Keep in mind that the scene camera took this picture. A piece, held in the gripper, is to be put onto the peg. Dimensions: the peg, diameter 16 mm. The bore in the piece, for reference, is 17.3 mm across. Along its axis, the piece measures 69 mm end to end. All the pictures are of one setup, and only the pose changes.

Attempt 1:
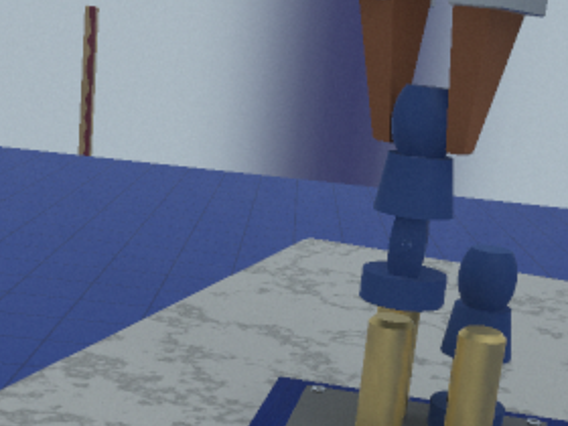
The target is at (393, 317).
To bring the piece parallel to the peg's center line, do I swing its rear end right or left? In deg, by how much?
0°

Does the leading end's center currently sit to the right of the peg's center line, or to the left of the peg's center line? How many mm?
Right, 1.9 mm
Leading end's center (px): (401, 300)
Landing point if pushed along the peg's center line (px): (398, 320)

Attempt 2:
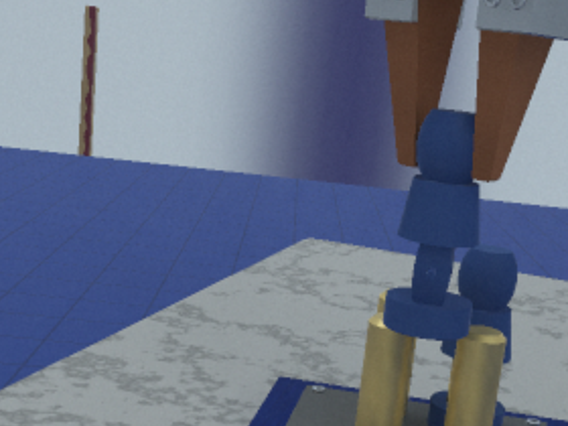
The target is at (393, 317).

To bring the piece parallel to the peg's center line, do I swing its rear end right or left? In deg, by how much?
0°

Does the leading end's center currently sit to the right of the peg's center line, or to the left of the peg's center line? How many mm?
Right, 10.9 mm
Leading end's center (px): (425, 327)
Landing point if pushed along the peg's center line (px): (424, 329)

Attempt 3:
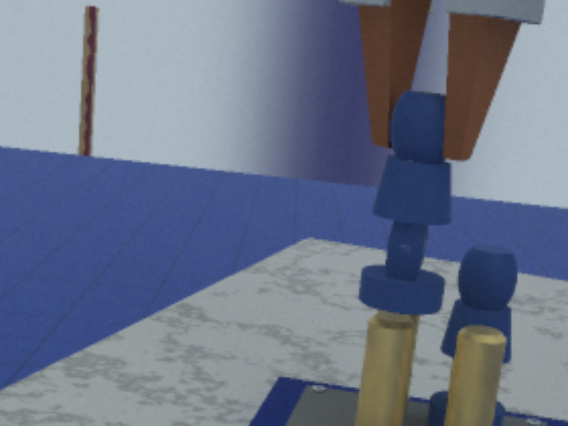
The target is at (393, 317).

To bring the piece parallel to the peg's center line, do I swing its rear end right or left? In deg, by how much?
0°

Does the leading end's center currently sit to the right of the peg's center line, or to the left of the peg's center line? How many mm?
Right, 1.6 mm
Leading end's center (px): (399, 303)
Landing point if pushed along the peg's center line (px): (397, 316)

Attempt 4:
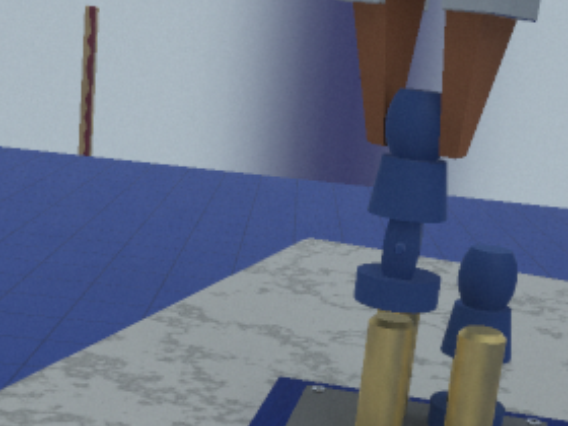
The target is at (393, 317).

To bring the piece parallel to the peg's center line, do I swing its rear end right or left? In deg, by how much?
0°

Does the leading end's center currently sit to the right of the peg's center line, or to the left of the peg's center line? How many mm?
0.0 mm
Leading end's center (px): (395, 301)
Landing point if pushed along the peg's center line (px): (393, 317)

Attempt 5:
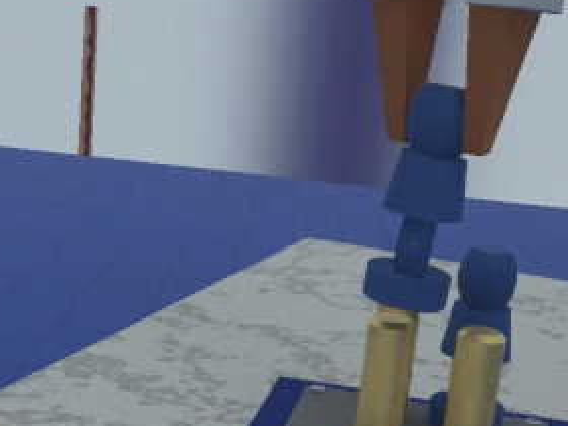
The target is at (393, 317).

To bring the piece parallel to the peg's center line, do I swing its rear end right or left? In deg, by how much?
Left, 4°

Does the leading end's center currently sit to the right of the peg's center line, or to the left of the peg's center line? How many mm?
Right, 2.7 mm
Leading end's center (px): (403, 298)
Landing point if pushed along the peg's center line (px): (400, 321)
